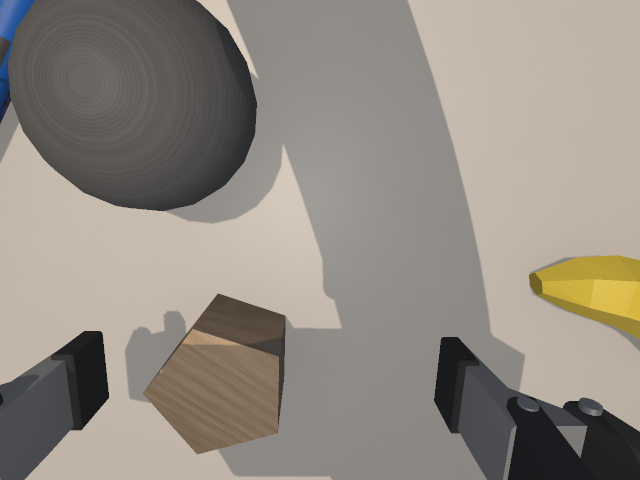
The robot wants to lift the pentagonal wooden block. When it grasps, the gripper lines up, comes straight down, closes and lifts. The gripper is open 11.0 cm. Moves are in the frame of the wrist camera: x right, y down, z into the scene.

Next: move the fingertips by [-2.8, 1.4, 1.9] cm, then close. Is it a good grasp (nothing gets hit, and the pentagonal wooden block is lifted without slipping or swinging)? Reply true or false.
true
